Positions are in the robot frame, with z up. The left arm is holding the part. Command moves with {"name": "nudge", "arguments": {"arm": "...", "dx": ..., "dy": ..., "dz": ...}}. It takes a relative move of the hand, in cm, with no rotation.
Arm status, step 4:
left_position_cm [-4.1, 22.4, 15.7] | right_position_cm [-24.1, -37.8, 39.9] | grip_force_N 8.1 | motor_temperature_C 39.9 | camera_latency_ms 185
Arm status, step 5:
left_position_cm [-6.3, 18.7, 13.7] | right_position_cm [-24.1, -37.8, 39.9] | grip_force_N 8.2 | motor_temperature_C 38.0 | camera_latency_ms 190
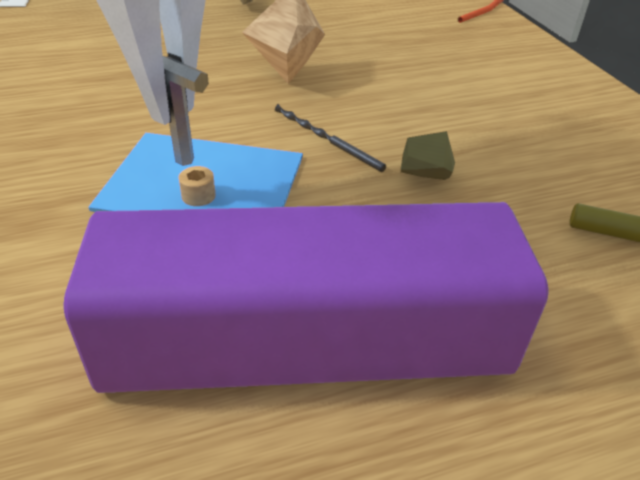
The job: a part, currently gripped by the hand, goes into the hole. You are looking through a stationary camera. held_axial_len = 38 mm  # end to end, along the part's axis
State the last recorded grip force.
8.2 N

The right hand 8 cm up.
{"name": "nudge", "arguments": {"arm": "right", "dx": 0.0, "dy": 0.0, "dz": 8.0}}

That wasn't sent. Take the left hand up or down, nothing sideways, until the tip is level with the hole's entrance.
{"name": "nudge", "arguments": {"arm": "left", "dx": 0.0, "dy": 0.0, "dz": -0.6}}
